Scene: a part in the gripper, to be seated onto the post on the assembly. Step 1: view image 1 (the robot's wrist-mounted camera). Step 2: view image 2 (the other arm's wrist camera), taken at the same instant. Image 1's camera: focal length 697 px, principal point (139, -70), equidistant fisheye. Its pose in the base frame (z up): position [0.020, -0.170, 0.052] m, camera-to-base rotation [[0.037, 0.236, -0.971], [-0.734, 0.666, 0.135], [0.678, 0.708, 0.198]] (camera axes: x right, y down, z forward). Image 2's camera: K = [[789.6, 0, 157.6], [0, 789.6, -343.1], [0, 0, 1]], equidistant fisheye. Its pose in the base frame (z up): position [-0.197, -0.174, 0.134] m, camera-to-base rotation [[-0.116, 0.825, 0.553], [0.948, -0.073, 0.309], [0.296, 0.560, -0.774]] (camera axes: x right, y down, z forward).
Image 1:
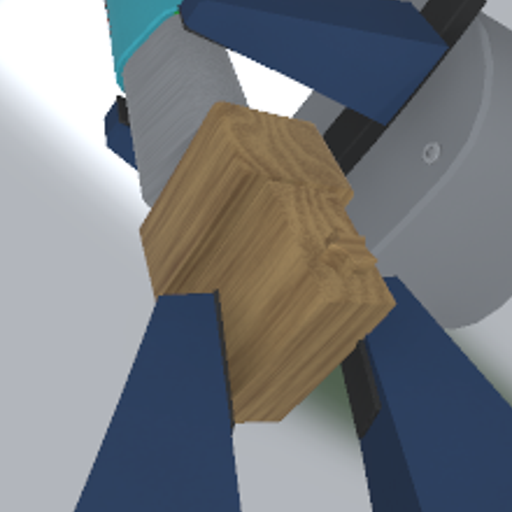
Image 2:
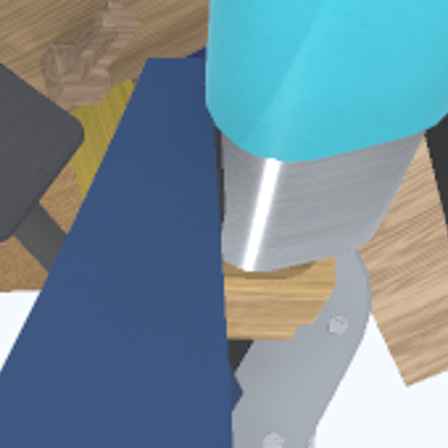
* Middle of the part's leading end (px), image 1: (225, 180)
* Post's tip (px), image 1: (201, 170)
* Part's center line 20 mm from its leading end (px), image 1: (261, 273)
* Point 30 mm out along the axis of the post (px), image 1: (237, 304)
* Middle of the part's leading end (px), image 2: (239, 234)
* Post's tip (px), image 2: (295, 218)
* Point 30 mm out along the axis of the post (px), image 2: (272, 285)
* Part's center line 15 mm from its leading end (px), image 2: (229, 270)
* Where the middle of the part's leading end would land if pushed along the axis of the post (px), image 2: (245, 208)
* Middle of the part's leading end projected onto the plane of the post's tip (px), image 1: (213, 139)

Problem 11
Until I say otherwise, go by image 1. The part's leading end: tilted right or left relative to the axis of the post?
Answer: Left

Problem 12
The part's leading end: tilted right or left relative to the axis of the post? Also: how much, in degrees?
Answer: 3° left

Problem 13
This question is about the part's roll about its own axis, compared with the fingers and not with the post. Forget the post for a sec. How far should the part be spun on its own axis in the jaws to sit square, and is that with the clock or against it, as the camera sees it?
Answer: 24 degrees against the clock

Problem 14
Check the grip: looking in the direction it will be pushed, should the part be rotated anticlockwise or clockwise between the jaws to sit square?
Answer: It should be rotated anticlockwise between the jaws.

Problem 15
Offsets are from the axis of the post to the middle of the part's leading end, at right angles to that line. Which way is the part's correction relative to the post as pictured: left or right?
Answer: Left

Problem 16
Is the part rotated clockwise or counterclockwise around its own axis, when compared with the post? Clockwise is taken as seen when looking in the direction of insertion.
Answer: Counterclockwise

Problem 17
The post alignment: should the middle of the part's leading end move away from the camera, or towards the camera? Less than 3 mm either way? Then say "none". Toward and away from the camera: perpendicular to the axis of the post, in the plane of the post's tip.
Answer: Away

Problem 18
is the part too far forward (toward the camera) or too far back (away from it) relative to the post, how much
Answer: too far forward, 6 mm
